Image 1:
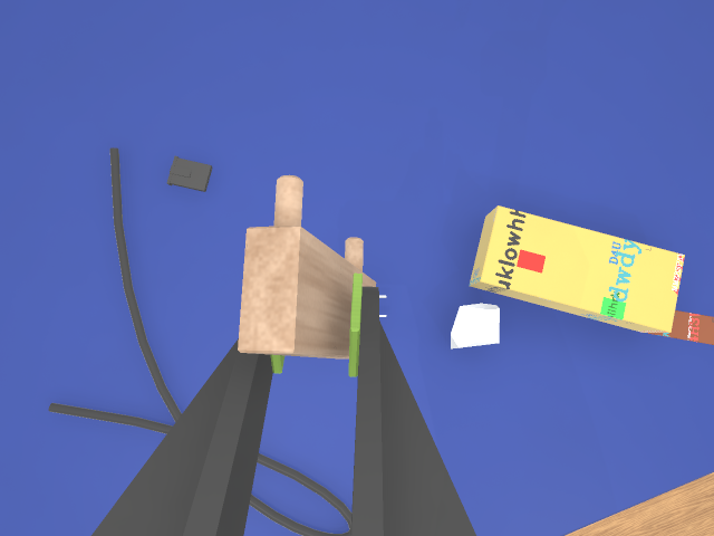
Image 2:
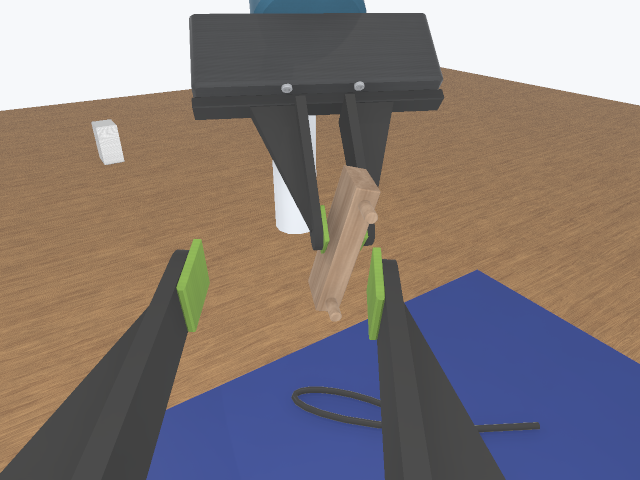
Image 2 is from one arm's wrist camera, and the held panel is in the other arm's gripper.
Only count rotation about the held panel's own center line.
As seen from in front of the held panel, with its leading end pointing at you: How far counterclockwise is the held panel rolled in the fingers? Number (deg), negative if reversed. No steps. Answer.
-15
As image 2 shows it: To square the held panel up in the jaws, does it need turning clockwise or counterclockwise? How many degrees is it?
counterclockwise, 15°
